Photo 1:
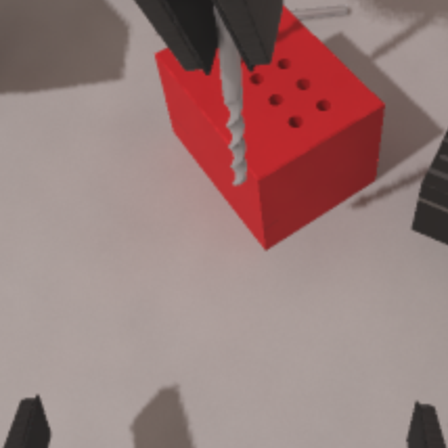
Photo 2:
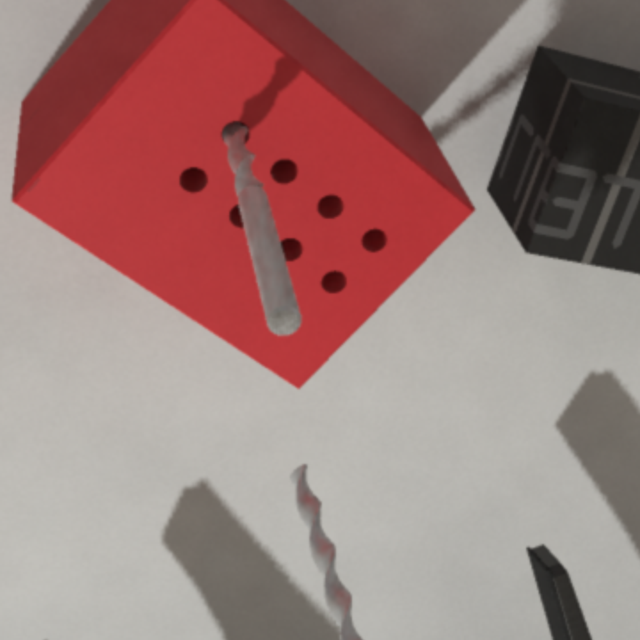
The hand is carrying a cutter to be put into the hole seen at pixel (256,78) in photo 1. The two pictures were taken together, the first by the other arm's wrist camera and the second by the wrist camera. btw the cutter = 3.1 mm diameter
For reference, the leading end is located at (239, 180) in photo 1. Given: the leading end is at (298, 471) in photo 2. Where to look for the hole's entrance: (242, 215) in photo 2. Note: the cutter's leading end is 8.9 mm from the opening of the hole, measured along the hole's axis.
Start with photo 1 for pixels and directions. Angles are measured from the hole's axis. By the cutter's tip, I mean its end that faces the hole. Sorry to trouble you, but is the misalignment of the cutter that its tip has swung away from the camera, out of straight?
Yes

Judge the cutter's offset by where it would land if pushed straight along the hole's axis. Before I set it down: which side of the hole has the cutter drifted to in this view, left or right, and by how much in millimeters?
Left, 5.9 millimeters

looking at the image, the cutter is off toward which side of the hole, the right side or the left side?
the left side

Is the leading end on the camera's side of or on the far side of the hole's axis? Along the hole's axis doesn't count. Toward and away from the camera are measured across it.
Camera's side

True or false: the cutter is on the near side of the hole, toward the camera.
True

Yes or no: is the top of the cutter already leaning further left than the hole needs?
no

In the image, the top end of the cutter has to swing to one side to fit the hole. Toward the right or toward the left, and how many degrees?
Toward the left, 1.8°
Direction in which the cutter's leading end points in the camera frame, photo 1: [-0.01, 0.47, 0.88]
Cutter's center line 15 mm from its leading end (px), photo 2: (325, 557)
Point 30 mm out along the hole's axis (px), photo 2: (274, 346)
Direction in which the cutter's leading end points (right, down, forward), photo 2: [-0.33, -0.58, 0.75]
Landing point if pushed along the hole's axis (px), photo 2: (289, 431)
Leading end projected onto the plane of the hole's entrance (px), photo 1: (243, 204)

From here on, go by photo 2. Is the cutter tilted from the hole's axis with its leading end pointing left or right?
Left

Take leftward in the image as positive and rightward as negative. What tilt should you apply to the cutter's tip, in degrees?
-3.1°
